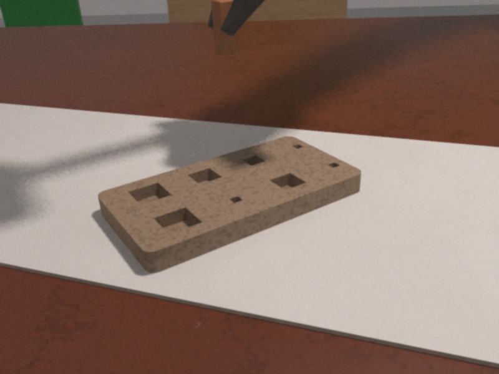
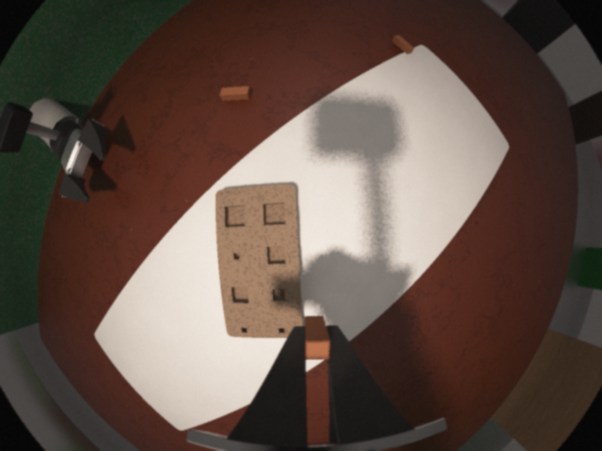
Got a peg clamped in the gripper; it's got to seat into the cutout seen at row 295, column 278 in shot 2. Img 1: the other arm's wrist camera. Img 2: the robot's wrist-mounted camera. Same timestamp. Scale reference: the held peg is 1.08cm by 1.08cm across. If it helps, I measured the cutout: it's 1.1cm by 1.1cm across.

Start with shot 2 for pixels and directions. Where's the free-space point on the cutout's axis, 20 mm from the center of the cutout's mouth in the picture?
(276, 302)

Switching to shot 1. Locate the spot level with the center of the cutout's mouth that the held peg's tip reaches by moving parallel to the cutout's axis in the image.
(231, 146)

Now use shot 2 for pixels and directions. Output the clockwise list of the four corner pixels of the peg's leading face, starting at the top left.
(305, 316), (322, 316), (321, 330), (305, 330)

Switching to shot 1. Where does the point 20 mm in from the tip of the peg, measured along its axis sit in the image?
(224, 20)

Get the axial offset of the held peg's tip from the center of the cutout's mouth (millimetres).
62.0 mm

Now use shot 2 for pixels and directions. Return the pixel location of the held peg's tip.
(313, 323)

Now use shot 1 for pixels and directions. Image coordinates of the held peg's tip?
(226, 54)

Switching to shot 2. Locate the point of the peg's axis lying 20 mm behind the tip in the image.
(316, 339)

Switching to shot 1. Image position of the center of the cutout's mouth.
(253, 160)

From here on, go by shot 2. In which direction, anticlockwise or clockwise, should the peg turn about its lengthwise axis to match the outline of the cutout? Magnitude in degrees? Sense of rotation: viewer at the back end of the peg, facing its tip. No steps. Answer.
Anticlockwise, 3 degrees

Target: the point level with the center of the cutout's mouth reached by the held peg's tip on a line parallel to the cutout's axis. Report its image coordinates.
(309, 294)

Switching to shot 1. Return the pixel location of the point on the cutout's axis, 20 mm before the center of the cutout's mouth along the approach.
(252, 131)

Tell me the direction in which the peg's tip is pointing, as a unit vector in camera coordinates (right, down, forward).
[0.03, 0.88, 0.48]

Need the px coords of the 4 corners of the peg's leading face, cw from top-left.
(216, 54), (229, 51), (237, 54), (223, 57)

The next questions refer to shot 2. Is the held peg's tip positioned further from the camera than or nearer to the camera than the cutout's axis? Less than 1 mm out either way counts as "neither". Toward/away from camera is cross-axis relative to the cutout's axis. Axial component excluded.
Nearer

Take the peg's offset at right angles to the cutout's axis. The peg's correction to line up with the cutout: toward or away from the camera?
Away

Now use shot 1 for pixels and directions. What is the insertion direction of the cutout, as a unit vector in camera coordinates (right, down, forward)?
[0.03, 0.88, 0.48]
